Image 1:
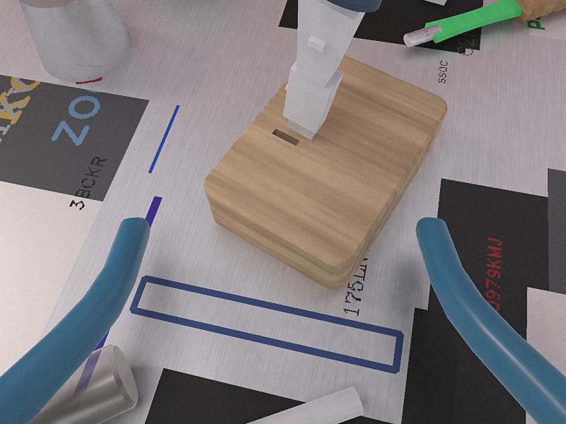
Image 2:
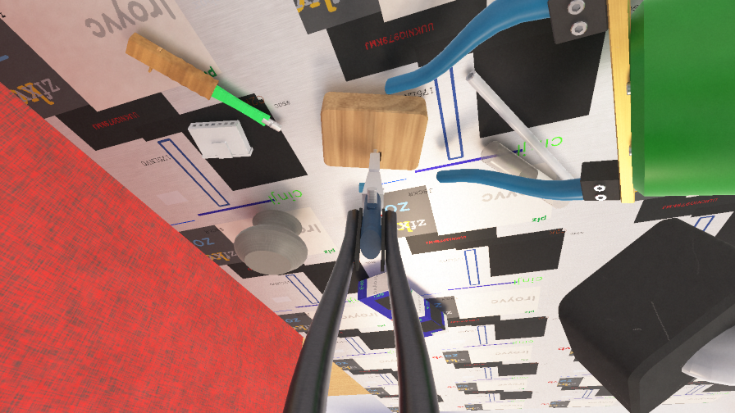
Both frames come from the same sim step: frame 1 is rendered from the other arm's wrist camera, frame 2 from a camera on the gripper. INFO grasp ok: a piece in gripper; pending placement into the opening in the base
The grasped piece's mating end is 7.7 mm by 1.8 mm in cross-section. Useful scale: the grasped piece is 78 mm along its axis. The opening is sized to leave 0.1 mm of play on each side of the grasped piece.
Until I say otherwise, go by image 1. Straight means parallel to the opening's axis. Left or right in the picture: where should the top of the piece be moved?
Left
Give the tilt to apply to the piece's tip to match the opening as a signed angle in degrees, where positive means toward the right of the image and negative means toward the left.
+8°
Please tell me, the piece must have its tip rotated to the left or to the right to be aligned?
To the right.
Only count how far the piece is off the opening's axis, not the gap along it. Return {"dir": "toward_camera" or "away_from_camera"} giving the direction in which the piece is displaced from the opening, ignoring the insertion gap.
{"dir": "away_from_camera"}
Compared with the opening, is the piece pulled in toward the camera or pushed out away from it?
Pushed out
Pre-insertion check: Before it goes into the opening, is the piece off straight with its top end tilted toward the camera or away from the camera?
Its top end is tilted 4° toward the camera.
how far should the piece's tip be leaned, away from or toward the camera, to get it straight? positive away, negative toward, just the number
-4°
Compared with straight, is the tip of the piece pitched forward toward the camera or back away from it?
The tip is pitched back away from the camera.
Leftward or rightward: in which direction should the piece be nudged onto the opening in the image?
Leftward
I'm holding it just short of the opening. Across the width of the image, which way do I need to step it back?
To the left.
